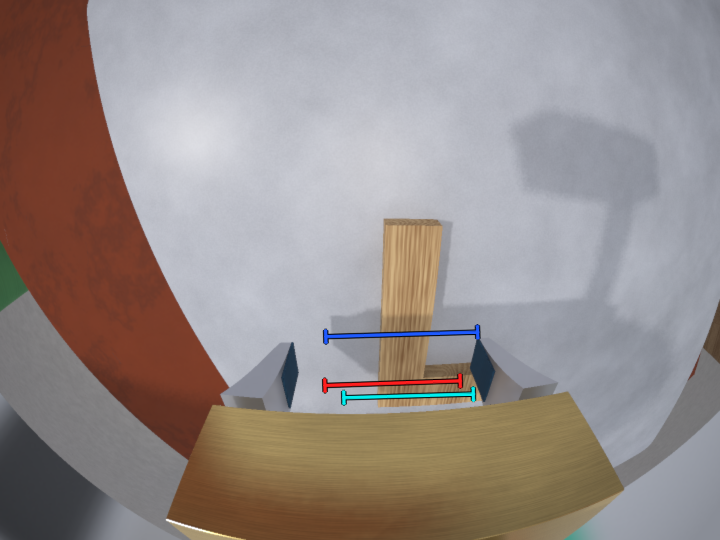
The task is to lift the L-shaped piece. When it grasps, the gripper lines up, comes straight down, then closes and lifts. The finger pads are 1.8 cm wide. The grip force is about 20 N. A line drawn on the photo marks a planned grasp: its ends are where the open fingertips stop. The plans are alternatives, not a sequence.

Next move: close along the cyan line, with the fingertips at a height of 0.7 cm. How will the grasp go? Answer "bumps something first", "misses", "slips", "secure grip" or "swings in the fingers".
bumps something first

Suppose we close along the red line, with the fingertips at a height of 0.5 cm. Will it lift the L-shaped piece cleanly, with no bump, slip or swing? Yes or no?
No
